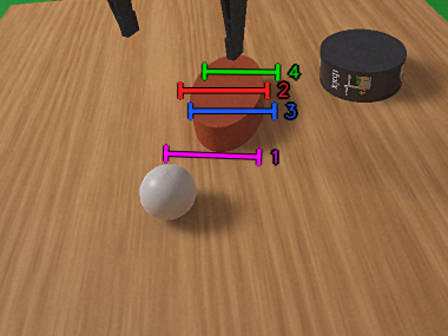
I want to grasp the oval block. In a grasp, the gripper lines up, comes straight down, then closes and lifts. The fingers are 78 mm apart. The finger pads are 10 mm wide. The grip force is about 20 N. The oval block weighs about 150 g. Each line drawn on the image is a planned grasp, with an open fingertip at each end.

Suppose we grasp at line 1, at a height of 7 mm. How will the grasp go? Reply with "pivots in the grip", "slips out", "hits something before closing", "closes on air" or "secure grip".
closes on air
